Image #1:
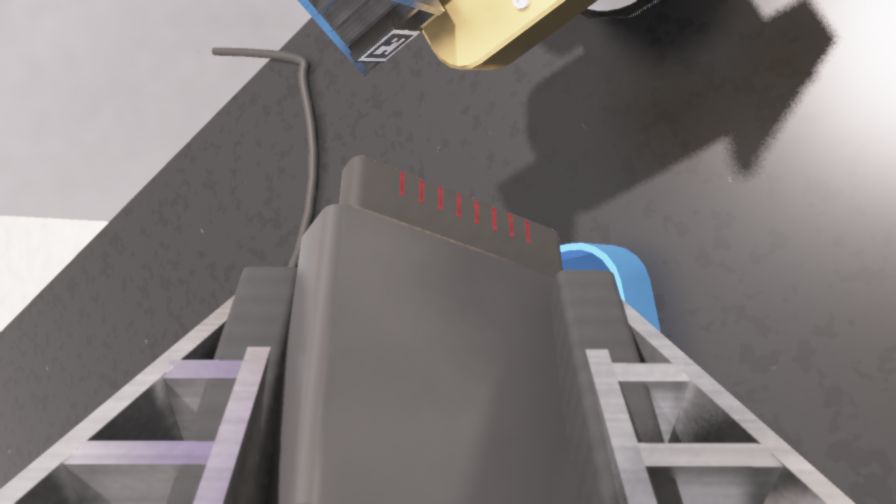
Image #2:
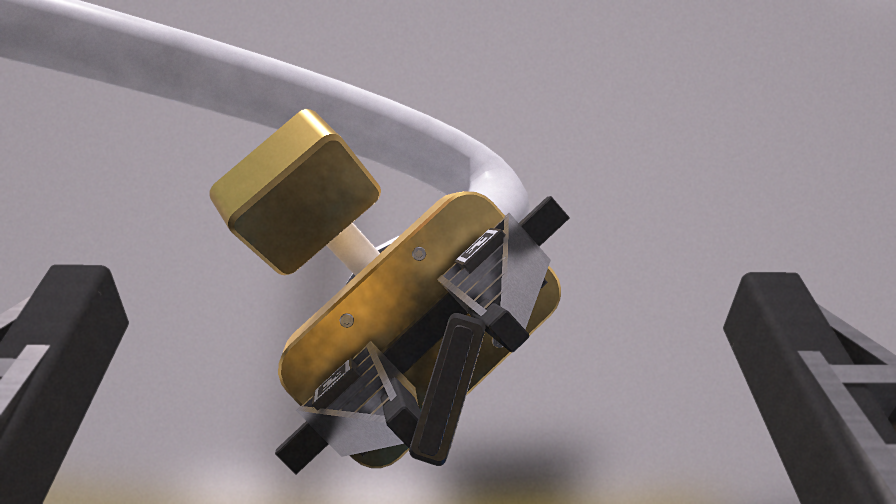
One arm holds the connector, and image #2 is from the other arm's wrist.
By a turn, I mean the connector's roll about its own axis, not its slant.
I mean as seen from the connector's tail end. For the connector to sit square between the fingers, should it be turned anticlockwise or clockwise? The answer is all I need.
anticlockwise
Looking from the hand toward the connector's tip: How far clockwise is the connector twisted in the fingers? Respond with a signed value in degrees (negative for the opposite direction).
+30
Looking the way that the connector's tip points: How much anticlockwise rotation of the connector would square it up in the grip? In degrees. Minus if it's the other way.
+30
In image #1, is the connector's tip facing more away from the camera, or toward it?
away
